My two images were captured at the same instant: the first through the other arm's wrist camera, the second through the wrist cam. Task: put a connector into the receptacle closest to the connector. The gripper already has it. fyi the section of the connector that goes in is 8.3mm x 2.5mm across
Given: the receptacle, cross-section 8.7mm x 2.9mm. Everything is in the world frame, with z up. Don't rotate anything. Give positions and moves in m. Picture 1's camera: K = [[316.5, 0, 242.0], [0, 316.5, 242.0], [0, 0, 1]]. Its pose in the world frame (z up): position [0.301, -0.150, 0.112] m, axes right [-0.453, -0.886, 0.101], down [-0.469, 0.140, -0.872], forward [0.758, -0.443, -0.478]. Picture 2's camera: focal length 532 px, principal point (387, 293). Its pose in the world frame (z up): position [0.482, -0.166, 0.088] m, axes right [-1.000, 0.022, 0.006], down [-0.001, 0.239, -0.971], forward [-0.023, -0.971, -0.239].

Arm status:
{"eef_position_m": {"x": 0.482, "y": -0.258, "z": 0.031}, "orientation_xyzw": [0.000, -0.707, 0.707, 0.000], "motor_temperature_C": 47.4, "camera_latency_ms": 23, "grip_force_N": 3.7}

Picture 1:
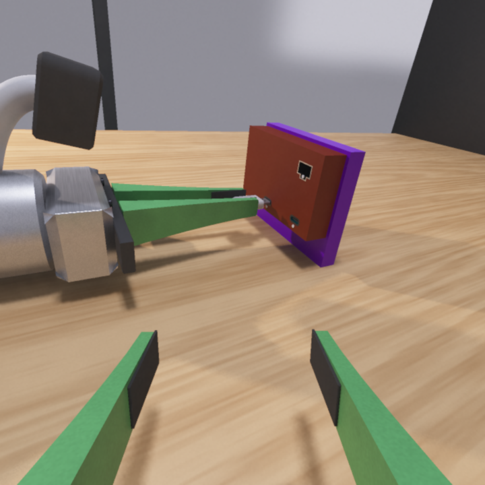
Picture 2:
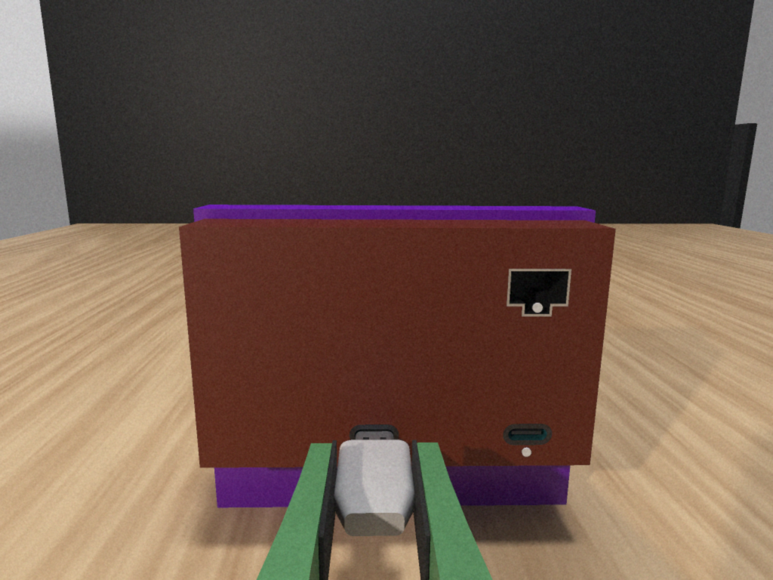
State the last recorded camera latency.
23 ms
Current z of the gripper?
0.031 m
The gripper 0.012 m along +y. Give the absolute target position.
{"x": 0.482, "y": -0.246, "z": 0.031}
